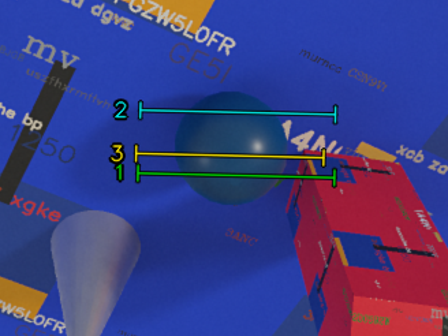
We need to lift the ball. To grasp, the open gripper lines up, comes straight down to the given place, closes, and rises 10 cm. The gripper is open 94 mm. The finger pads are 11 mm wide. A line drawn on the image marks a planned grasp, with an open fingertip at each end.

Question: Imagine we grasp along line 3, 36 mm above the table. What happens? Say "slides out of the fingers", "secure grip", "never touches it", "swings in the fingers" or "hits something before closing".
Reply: secure grip
